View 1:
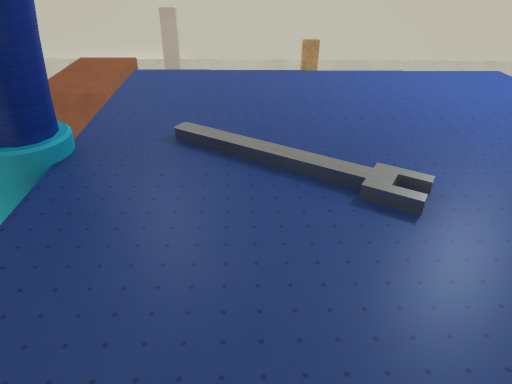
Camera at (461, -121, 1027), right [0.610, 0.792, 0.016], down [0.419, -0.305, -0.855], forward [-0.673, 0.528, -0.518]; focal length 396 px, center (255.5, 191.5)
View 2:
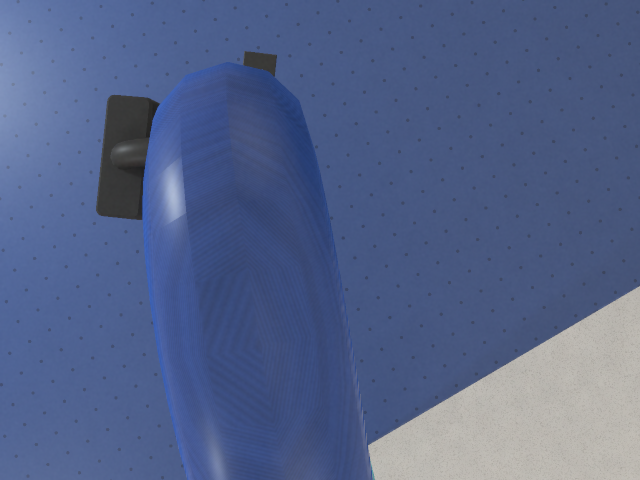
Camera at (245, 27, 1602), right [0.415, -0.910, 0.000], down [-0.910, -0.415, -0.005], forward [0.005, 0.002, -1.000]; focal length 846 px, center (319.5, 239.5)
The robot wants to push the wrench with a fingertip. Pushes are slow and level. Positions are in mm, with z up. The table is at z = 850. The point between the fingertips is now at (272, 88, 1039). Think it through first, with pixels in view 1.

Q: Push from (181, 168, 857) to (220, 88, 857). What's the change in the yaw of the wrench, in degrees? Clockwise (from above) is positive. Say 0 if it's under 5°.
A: Center of mass: (297, 160)
Path: (306, 136) to (273, 170)
Looking along the push, its line passes 12 mm right of the center of mass.
Pushing on the right turns it counterclockwise.
Answer: -21
